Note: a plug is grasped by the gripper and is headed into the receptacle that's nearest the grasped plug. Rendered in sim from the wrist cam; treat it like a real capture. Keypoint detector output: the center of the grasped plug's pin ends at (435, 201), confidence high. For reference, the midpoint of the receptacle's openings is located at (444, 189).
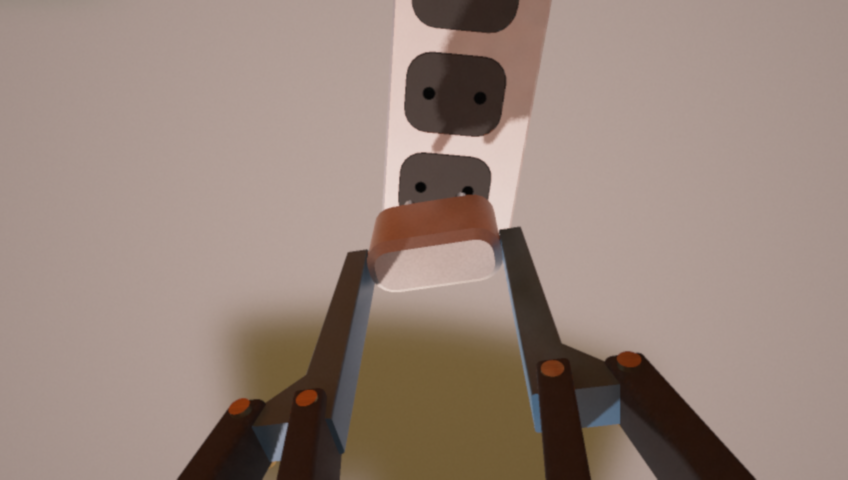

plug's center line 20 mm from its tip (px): (435, 227)
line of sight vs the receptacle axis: 22.3 deg
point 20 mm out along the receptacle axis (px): (445, 210)
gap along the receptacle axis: 17.0 mm
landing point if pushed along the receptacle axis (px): (435, 184)
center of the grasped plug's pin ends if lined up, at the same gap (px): (444, 206)

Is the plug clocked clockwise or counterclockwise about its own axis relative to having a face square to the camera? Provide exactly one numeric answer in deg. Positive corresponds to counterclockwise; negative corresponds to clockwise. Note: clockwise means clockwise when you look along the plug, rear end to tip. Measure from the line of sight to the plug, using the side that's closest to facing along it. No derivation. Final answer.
10.5

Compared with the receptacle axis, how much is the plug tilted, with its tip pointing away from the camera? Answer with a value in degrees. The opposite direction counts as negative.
-2.7

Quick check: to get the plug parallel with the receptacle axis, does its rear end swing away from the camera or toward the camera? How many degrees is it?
2.7 deg toward

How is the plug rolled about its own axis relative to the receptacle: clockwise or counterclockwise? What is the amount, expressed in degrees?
15.4 deg counterclockwise

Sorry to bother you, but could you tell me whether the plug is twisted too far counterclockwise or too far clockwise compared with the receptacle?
Counterclockwise

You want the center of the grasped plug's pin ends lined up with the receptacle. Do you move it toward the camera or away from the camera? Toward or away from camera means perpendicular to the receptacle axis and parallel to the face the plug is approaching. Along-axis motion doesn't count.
away

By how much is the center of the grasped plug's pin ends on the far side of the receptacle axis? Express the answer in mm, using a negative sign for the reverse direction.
-2.2
